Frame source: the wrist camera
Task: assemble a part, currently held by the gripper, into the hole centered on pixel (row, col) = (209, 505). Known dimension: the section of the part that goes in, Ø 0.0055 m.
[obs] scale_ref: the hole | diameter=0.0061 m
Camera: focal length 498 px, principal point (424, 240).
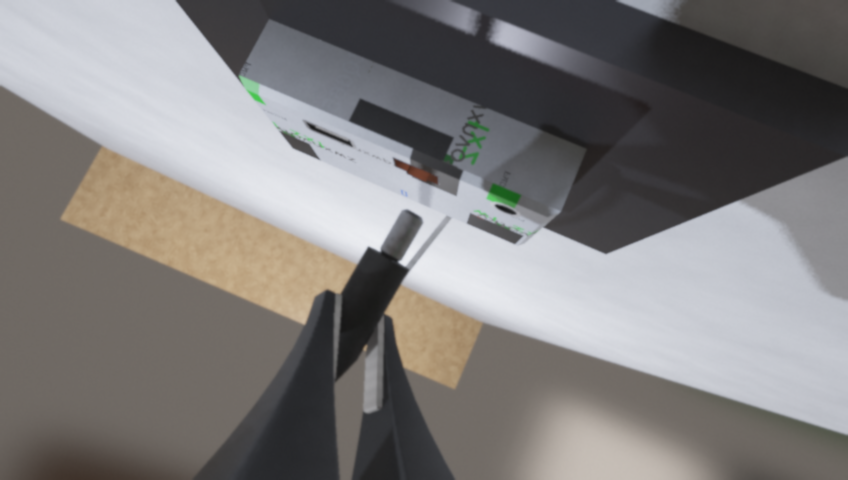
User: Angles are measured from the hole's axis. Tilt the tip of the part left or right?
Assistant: Left
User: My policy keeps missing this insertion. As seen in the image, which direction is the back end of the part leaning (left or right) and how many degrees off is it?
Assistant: Left, 6 degrees
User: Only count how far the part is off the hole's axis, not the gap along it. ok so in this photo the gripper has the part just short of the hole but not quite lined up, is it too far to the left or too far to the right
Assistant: too far to the left
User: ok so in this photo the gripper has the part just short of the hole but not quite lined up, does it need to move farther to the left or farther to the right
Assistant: farther to the right
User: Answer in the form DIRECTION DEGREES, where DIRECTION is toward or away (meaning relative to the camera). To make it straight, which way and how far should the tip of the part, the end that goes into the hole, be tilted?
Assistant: away 8
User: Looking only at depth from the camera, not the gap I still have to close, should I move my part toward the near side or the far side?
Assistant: Toward the far side.
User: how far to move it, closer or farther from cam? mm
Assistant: farther, 19 mm
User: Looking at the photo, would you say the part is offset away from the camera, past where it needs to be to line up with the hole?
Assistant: No
